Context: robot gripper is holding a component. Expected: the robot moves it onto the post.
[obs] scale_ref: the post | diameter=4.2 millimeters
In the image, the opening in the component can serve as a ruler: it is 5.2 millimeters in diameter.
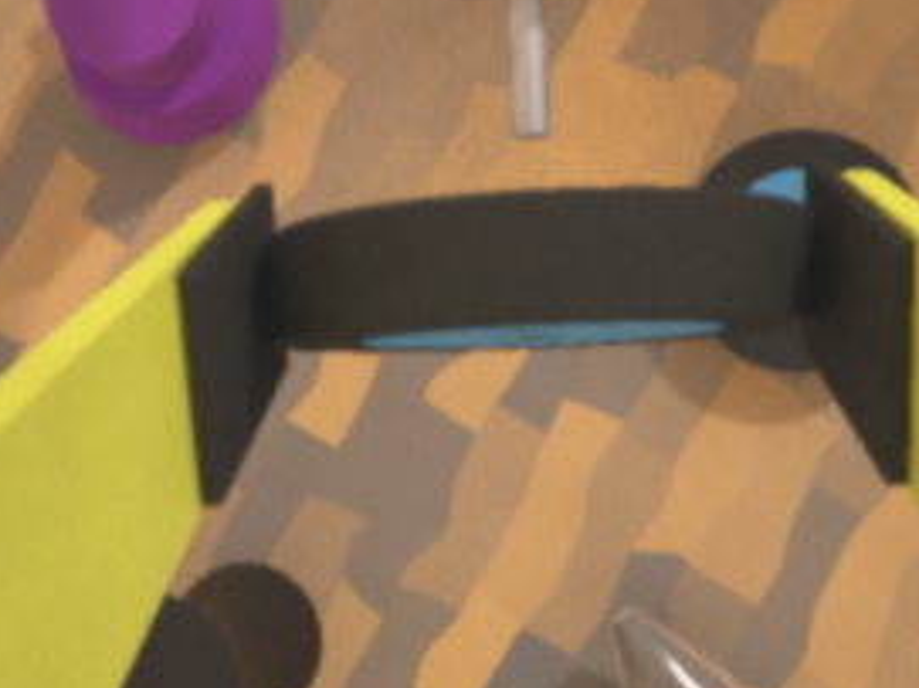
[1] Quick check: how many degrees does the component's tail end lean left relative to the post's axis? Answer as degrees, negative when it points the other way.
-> 0
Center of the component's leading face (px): (536, 229)
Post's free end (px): (532, 136)
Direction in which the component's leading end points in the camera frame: [-0.04, -0.99, 0.12]
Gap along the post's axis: 10 mm
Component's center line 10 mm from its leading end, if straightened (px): (540, 323)
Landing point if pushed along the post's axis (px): (532, 137)
